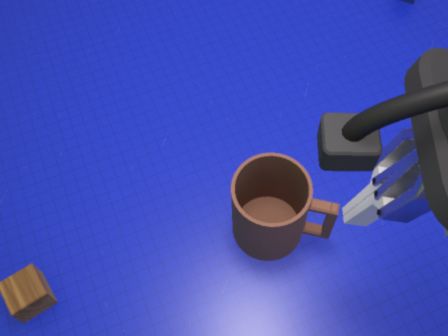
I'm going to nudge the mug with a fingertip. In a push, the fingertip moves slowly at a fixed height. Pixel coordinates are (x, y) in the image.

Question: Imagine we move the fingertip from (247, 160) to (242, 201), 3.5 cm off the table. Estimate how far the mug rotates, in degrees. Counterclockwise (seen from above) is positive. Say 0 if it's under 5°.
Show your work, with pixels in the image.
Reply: In the image, it goes mostly down.
The center of mass is at (275, 213).
The push's line passes left of the center of mass.
Pushing down, left of the center of mass, turns it counterclockwise.
Answer: 17
